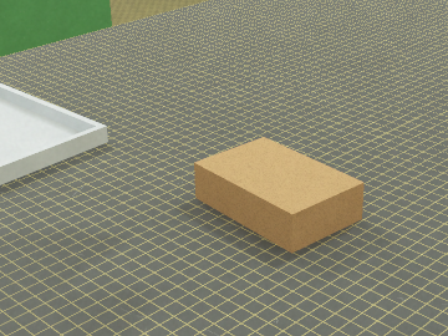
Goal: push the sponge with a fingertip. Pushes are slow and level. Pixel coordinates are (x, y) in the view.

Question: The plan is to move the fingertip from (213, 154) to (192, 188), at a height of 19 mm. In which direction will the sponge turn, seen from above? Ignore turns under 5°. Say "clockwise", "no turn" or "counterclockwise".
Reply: counterclockwise

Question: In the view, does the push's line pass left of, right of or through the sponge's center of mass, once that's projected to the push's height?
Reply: Left of it

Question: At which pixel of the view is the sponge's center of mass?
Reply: (276, 190)

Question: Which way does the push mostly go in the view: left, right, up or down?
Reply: down
